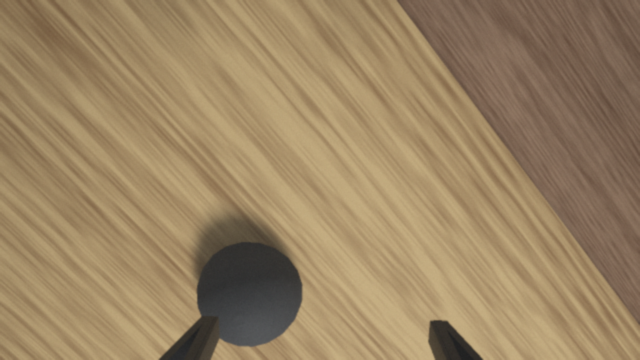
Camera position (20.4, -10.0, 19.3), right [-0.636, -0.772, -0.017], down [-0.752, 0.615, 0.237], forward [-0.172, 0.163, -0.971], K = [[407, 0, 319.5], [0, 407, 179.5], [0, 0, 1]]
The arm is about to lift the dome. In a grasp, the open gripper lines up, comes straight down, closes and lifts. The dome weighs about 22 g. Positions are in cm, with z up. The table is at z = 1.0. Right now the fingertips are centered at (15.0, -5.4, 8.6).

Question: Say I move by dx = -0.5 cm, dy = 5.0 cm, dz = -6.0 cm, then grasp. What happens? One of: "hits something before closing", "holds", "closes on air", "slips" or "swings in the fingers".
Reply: slips

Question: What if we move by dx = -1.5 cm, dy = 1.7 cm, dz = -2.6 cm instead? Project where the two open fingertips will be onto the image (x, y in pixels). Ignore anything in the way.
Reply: (233, 339) and (399, 342)

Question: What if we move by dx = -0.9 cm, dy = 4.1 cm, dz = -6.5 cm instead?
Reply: (203, 307) and (335, 309)

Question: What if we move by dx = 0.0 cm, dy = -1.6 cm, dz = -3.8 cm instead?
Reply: (274, 245) and (438, 248)

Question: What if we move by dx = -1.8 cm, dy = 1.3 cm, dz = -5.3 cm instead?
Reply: (256, 300) and (398, 303)

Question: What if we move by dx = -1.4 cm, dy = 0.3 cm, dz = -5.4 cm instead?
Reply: (268, 280) and (411, 283)

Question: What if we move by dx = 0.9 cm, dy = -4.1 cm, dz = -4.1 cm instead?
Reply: (310, 185) and (476, 187)

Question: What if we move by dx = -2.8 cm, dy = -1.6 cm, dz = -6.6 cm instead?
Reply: (323, 266) and (459, 268)
